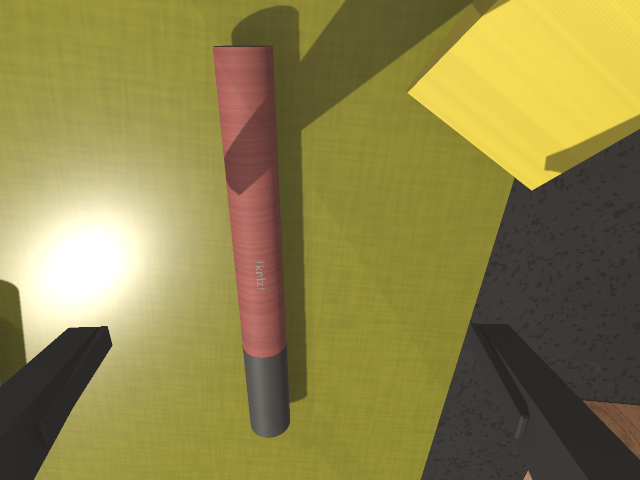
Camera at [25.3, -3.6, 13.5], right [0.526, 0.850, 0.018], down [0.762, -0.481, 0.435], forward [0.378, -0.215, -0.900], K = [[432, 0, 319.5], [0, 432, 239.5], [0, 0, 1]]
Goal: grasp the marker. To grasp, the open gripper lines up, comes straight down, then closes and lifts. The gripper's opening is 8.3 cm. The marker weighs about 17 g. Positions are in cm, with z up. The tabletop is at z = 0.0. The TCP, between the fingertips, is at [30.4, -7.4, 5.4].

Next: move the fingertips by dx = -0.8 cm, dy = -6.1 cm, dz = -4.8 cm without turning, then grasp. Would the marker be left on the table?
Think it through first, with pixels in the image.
Open fingertips: [23, 306] and [257, 305]
Their height above the table: 0.6 cm
Way in: a finger hits the marker at [260, 326].
Answer: Yes.

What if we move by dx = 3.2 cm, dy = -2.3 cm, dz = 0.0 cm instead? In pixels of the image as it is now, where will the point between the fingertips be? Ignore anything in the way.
[284, 450]

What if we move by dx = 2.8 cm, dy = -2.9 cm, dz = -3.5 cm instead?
[268, 360]

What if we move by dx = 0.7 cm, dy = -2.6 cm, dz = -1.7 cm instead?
[231, 352]

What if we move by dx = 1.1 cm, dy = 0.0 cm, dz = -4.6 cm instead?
[314, 271]

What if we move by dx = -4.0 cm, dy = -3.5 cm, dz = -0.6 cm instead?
[64, 266]

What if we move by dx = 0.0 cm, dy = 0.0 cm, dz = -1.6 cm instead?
[293, 296]

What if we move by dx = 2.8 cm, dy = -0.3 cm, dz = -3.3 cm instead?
[333, 332]

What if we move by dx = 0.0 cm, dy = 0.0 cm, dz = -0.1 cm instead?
[290, 331]
